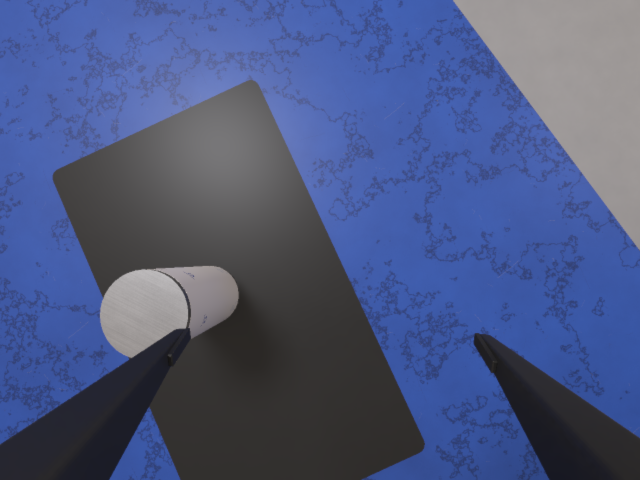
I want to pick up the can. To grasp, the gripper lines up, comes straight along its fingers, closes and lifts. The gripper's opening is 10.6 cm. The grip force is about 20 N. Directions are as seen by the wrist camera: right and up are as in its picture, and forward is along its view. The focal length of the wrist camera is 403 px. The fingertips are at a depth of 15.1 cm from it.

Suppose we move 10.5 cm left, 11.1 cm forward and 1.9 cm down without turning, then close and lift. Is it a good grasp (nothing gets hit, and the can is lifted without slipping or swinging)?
Yes

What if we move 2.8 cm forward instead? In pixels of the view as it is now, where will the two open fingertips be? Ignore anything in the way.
[210, 318] and [449, 322]

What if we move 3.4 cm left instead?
[100, 332] and [381, 338]

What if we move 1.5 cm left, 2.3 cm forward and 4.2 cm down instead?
[172, 416] and [417, 421]

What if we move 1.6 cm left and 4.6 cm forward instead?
[187, 311] and [403, 314]

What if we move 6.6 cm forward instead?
[229, 304] and [426, 308]

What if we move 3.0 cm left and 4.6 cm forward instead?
[160, 311] and [376, 315]

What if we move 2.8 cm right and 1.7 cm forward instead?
[269, 323] and [524, 327]
